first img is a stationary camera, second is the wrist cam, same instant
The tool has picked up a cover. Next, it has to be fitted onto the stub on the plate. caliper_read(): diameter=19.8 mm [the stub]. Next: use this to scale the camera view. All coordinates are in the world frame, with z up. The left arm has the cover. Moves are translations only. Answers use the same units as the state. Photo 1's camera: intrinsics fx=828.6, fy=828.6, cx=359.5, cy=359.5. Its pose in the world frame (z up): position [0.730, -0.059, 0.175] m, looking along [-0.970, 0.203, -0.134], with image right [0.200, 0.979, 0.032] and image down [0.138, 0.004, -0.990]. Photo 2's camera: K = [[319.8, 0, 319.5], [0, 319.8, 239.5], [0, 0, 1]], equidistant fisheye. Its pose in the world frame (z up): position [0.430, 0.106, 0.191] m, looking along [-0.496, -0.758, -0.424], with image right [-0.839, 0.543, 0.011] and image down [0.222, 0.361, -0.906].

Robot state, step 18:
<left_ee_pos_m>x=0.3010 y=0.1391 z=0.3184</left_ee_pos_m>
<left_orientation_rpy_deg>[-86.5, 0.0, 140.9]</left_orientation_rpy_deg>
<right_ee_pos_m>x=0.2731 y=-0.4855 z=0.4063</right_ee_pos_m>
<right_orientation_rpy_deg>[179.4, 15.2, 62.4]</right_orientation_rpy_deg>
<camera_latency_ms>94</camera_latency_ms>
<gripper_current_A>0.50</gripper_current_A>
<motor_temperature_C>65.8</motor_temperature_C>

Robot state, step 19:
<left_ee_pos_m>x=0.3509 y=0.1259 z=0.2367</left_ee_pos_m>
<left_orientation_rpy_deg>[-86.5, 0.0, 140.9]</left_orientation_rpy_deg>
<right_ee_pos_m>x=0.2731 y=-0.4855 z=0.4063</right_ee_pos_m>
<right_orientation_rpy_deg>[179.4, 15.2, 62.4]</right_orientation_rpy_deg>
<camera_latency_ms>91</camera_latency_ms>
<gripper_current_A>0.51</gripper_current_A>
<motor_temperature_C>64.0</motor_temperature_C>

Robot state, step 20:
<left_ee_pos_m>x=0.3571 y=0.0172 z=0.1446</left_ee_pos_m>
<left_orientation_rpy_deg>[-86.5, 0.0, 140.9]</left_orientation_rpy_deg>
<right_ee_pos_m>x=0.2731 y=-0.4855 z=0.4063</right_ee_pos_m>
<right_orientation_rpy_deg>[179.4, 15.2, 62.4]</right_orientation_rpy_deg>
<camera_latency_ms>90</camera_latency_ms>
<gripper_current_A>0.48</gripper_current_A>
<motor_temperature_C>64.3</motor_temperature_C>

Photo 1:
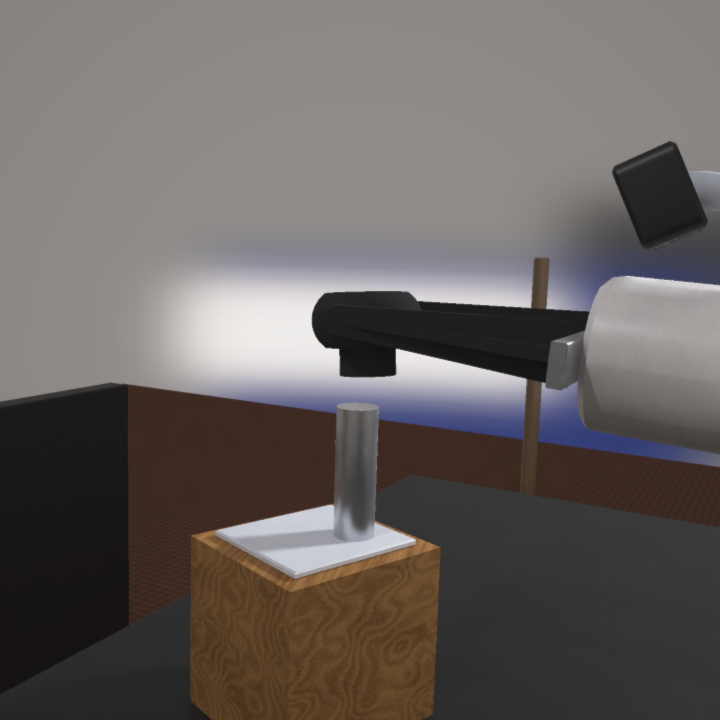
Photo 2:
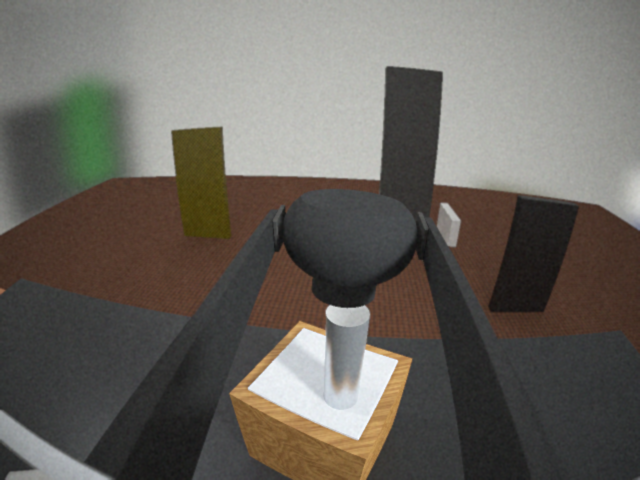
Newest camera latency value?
90 ms
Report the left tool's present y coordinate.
0.0172 m
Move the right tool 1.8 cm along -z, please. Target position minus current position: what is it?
x=0.0000 y=0.0000 z=-0.0180
